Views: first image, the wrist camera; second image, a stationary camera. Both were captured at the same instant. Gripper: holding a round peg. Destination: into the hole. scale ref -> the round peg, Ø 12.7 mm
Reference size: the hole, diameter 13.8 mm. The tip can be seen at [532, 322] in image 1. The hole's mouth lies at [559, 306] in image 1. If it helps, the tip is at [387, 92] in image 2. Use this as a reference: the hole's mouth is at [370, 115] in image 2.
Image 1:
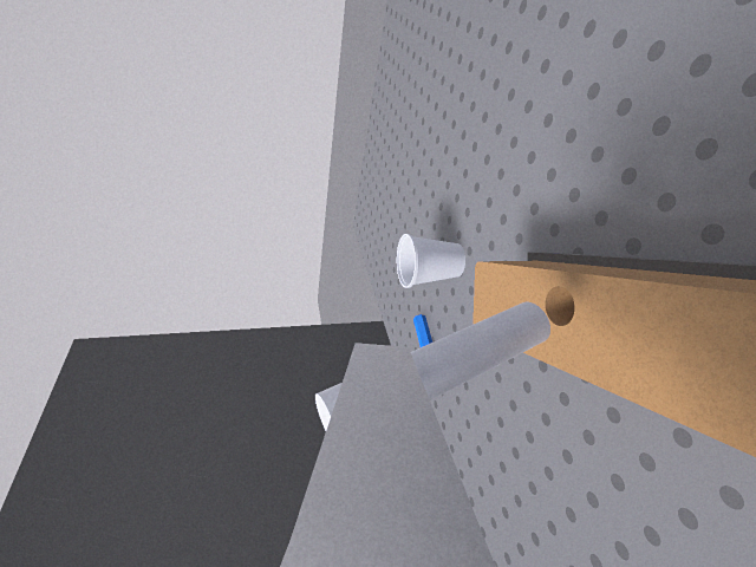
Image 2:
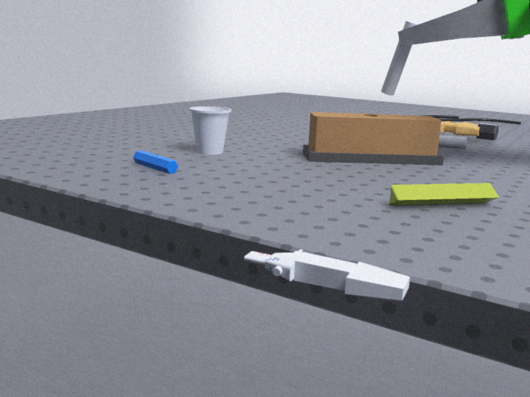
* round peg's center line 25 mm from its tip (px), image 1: [467, 353]
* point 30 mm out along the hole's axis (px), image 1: [482, 310]
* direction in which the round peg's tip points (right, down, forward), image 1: [0.86, -0.29, 0.41]
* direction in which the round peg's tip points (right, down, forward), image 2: [-0.23, 0.85, 0.48]
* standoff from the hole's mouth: 21.5 mm
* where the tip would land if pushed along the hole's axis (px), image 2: [385, 116]
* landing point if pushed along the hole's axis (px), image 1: [590, 318]
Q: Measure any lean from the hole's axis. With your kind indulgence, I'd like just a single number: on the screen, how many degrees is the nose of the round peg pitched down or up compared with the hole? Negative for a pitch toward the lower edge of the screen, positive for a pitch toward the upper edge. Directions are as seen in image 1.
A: +16°
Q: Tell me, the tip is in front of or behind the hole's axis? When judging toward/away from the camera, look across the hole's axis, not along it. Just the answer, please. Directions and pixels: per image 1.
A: in front
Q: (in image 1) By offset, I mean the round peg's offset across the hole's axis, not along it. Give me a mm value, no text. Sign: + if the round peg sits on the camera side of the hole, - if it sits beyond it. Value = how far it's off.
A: 12.8
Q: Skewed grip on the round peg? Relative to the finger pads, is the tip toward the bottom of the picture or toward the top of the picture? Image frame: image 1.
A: up
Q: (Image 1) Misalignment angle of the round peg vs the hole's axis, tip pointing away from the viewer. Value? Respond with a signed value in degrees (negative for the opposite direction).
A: 7
